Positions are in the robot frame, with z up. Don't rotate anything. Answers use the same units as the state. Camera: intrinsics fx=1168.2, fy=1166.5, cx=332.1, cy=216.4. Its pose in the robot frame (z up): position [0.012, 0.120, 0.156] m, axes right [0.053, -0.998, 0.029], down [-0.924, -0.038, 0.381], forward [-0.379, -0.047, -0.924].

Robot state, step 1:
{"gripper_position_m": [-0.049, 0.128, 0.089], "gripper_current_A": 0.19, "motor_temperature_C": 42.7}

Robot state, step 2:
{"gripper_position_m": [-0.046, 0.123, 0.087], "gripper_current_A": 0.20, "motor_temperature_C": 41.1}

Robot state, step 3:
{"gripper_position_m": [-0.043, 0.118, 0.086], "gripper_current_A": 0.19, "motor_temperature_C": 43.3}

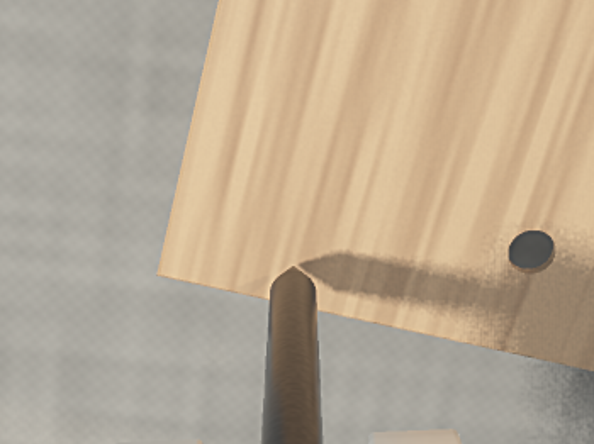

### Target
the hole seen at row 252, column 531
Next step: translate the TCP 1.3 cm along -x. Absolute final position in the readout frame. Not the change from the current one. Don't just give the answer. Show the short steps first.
Now at [-0.043, 0.118, 0.086]
Move by [-0.013, 0.000, 0.000]
x: -0.043 - 0.013 = -0.056
y: 0.118 + 0.000 = 0.118
z: 0.086 + 0.000 = 0.086
Answer: [-0.056, 0.118, 0.086]

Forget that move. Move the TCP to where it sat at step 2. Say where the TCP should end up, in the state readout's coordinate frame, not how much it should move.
[-0.046, 0.123, 0.087]

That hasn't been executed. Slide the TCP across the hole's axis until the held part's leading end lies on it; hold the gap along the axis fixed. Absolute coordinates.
[-0.040, 0.089, 0.086]
